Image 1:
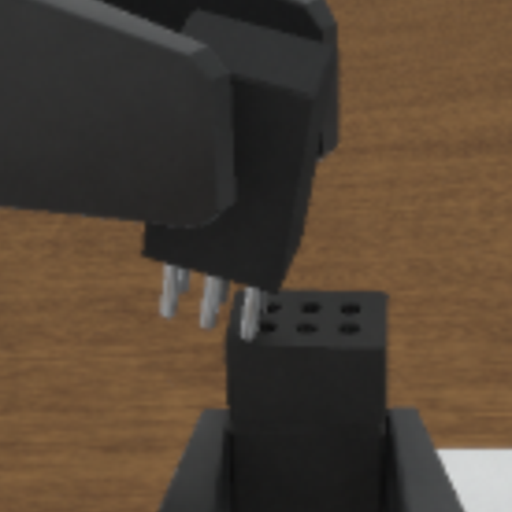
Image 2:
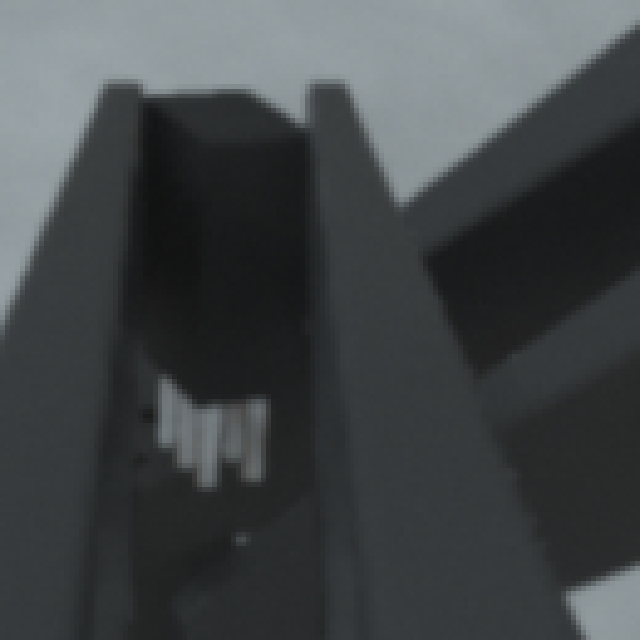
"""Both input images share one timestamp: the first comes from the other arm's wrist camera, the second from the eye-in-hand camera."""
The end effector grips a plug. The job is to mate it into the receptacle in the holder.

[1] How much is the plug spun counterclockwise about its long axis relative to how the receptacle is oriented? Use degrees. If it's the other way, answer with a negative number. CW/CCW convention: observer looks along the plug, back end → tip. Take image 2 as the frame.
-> -10

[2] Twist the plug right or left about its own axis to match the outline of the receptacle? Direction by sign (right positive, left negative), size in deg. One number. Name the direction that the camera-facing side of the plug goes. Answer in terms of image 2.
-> +10

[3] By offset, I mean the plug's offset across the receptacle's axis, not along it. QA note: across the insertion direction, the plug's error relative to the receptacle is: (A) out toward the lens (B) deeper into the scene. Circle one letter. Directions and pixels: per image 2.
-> A

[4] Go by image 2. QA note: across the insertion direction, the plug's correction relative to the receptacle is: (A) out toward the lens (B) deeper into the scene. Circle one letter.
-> B

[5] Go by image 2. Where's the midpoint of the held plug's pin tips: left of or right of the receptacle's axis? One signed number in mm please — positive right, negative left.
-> +5.5

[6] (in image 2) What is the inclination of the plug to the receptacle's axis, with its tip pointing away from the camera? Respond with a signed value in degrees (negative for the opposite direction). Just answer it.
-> -14

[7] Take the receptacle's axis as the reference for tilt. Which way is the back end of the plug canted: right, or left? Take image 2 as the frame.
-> It's canted right.

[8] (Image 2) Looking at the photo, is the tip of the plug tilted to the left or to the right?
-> To the left.

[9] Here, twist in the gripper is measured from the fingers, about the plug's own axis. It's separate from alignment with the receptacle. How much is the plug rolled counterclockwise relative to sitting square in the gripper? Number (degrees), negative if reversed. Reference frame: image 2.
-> +24
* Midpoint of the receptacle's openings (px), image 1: (308, 317)
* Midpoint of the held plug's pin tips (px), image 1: (213, 311)
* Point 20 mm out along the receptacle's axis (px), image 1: (305, 97)
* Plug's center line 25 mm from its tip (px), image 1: (251, 57)
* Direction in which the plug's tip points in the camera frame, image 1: [-0.16, 0.72, 0.67]
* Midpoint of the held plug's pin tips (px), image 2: (209, 459)
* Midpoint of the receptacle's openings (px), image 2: (132, 422)
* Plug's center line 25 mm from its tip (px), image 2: (228, 120)
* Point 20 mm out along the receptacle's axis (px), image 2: (126, 192)
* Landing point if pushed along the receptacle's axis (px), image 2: (209, 473)
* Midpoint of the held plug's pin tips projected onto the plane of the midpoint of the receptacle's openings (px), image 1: (214, 324)
